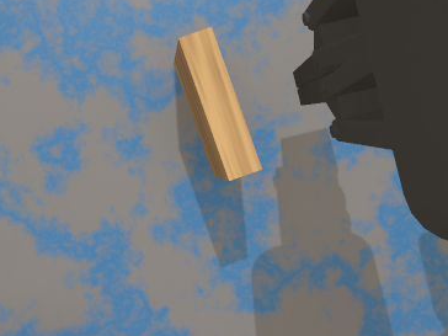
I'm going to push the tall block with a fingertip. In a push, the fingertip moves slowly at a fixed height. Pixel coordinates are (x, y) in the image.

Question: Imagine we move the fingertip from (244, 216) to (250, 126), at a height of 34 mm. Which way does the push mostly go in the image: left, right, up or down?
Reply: up

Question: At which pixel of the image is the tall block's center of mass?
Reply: (212, 110)

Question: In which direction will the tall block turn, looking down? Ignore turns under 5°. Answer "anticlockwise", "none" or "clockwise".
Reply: anticlockwise
